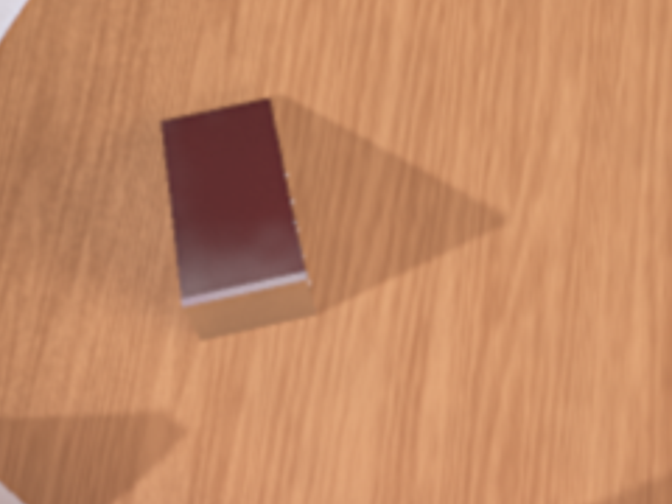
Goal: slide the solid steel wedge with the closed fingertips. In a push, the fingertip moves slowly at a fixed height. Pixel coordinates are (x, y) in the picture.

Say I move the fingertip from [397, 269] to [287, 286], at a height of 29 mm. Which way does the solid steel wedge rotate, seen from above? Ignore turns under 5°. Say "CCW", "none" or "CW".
CW

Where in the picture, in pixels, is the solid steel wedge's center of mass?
[238, 235]
